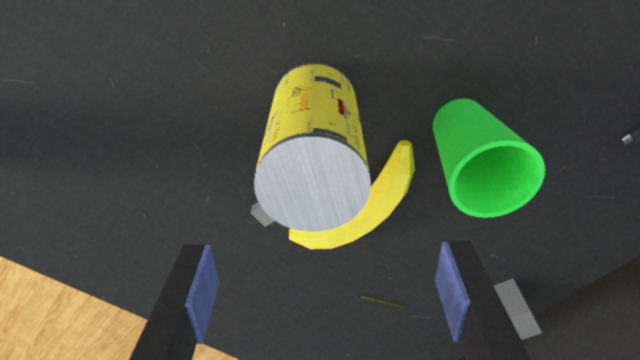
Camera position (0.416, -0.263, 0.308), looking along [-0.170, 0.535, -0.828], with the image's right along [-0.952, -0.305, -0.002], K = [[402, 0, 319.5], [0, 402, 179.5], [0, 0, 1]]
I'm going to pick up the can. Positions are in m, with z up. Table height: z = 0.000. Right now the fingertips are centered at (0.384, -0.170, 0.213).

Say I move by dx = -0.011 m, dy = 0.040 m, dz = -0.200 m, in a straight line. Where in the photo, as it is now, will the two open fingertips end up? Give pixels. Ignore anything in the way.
(275, 117) and (367, 116)

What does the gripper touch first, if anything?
The can
